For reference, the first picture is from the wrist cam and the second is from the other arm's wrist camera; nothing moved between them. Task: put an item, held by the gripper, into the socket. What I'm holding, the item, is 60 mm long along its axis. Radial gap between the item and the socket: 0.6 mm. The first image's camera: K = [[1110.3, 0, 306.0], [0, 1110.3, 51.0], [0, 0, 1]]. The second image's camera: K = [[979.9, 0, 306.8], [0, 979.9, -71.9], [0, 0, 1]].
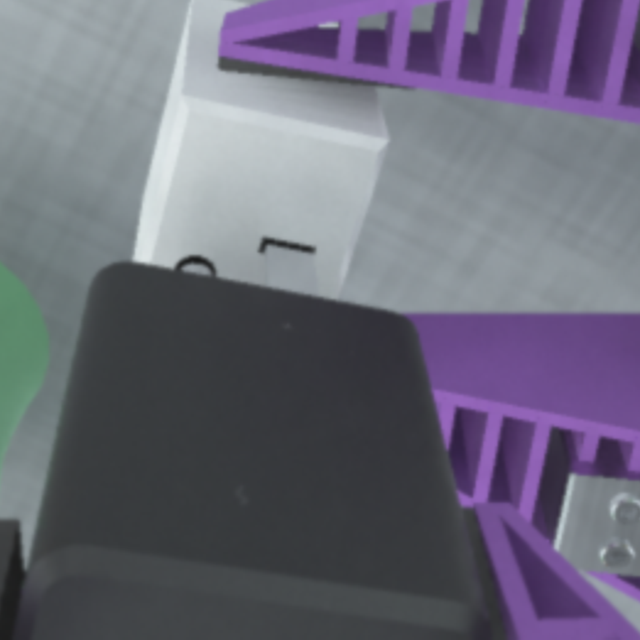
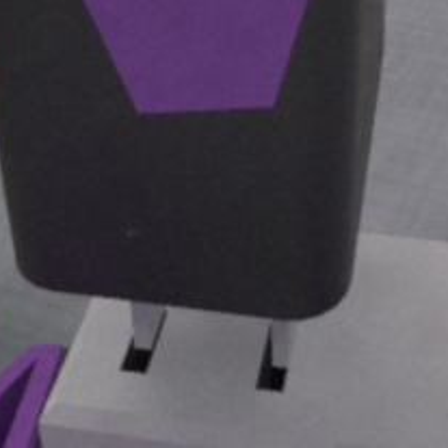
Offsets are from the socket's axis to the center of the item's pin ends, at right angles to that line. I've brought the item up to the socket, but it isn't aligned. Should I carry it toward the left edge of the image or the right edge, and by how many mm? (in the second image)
The left edge, 0.9 mm
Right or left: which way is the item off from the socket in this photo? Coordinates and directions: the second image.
It's off to the right.
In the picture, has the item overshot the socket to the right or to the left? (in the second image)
It has overshot to the right.
